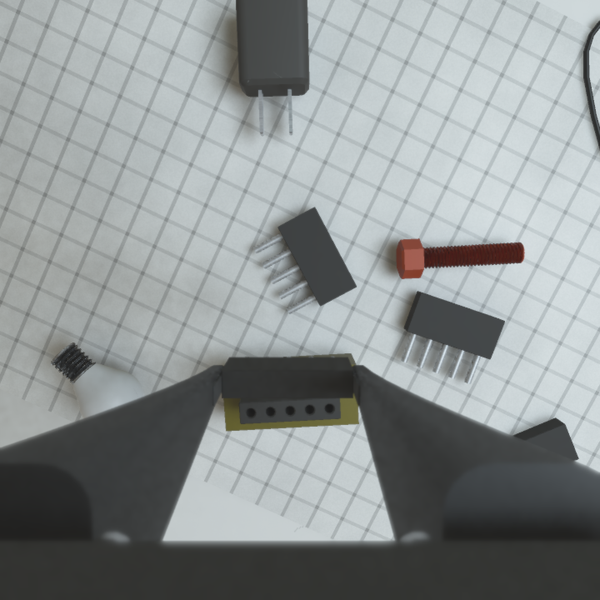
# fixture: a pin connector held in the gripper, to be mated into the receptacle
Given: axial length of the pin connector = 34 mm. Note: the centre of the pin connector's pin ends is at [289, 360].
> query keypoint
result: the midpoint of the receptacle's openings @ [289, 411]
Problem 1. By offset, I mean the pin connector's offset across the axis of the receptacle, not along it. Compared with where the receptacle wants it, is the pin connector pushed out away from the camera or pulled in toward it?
Pulled in

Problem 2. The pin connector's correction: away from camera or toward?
Away from the camera.

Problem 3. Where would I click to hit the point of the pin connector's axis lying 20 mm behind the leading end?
[288, 373]

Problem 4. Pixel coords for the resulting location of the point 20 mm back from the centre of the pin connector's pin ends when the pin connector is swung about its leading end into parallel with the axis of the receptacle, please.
[288, 373]

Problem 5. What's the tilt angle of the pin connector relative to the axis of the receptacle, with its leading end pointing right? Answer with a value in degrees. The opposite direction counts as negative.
0

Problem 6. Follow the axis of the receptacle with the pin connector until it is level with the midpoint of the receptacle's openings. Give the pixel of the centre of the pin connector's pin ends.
[290, 352]

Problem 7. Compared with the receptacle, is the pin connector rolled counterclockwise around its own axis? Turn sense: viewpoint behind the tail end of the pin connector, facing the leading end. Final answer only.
no

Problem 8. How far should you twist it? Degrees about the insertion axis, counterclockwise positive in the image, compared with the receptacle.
+3

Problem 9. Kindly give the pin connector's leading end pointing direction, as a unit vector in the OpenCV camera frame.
[0.00, -0.11, 0.99]
